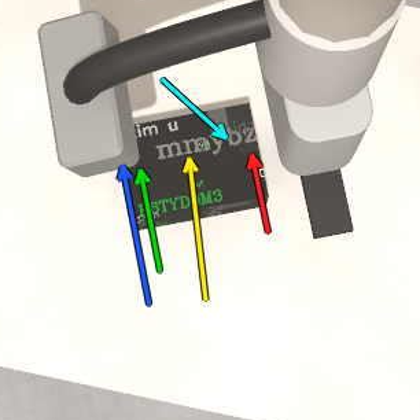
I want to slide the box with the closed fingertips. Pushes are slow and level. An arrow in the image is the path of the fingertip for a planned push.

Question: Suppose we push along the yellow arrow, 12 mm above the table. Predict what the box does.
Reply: It slides along with almost no turn.
